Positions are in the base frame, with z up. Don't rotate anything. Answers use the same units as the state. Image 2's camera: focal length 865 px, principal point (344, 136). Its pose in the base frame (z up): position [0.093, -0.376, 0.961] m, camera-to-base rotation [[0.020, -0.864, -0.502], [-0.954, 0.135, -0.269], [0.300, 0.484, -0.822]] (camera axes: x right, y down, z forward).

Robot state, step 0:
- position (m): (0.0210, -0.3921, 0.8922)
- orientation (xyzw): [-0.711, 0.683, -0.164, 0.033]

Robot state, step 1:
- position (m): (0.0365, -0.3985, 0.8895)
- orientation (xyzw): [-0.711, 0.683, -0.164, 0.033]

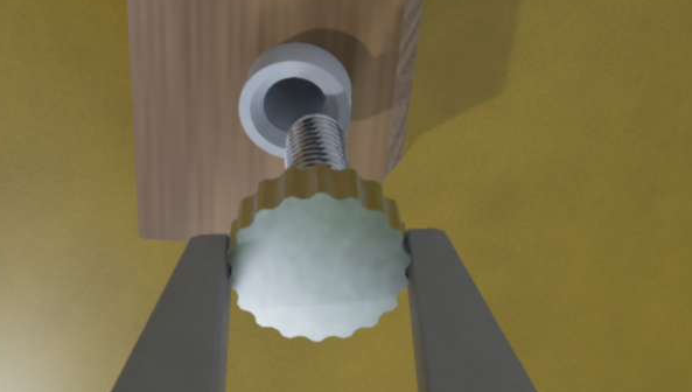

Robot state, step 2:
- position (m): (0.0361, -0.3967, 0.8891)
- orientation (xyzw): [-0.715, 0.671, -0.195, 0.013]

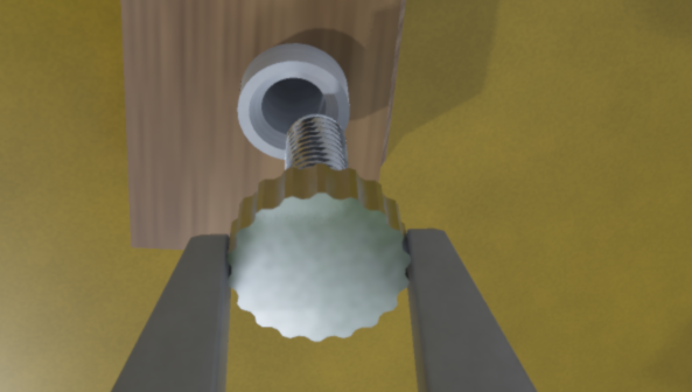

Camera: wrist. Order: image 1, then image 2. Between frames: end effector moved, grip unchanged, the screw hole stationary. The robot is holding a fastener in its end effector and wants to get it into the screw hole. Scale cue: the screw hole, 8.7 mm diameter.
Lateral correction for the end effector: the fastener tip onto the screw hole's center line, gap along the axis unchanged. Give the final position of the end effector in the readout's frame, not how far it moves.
(0.0393, -0.3939, 0.8883)
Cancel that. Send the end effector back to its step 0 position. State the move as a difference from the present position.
(-0.0151, 0.0046, 0.0031)
